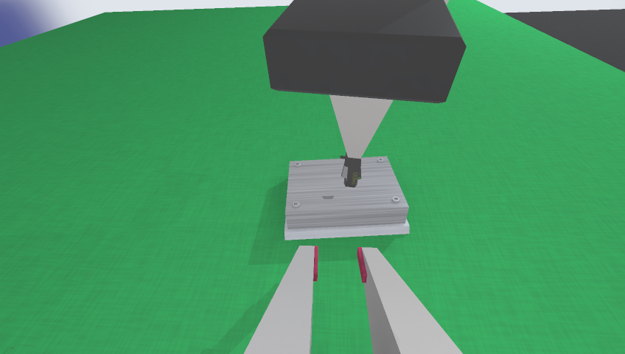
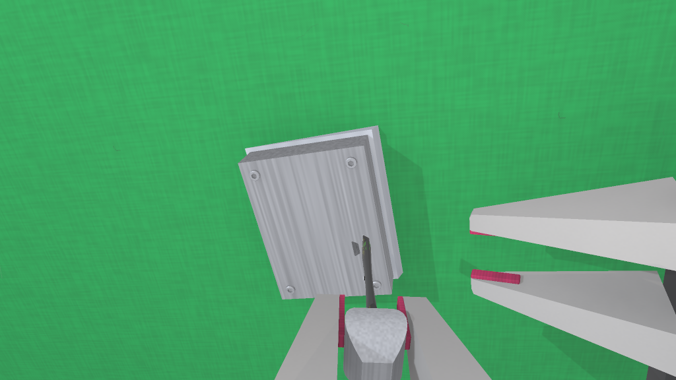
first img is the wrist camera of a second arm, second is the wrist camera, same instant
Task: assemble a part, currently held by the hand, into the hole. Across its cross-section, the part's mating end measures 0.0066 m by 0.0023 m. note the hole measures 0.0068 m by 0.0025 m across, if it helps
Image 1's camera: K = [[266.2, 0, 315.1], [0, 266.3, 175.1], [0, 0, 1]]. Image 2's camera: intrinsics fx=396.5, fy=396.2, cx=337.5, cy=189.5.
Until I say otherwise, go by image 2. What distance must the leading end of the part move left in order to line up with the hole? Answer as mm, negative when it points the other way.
2.9
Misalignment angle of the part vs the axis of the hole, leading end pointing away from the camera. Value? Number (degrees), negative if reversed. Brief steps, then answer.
Leading end at [365, 242]
50 mm back along its center line: [374, 351]
If it were straight, that would be at [341, 357]
The difference has a component of 11.2 px towards the camera
At about 3.03 px/mm, that's 11.2 / 3.03 = 3.7 mm
Its rear end leans asin(3.7 / 50) = 4° that way, so its leading end points away from the camera
Answer: 4
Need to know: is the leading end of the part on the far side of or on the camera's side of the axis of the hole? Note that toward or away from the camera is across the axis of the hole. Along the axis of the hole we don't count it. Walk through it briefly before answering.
Image 2: leading end at [365, 242], hole at [356, 248]
Image 1: leading end at [350, 186], hole at [328, 197]
Let g be the gap along the axis, d the offset away from image 2's camera, and s the offset to the right in image 2
s ≈ 2.9 mm
In image 2 it looks -2.8 mm out along the axis: 0.57 g + 0.82 d - 0.01 s = -2.8
In image 1 it looks 11.1 mm across the axis (right is positive): -0.95 d - 0.31 s = 11.1
Solving: g = 13.3 mm, d = -12.6 mm
Answer: camera's side
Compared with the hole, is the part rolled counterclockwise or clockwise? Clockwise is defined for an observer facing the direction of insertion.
clockwise
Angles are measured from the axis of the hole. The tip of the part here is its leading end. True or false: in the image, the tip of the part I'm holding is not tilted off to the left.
False
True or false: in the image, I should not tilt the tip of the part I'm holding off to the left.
True
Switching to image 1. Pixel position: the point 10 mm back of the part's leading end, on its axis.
[351, 172]
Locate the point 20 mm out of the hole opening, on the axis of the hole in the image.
[327, 168]
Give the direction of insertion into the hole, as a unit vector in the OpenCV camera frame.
[0.04, 0.79, 0.61]
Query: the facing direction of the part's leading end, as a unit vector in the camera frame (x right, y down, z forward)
[0.02, 0.68, 0.73]
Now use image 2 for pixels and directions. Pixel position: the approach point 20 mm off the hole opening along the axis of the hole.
[348, 280]
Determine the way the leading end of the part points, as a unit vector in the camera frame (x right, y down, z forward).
[0.02, -0.39, 0.92]
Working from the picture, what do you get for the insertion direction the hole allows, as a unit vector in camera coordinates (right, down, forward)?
[0.18, -0.43, 0.89]
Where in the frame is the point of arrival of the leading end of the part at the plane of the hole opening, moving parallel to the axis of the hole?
[369, 223]
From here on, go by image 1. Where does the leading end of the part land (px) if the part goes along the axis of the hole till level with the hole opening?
[349, 205]
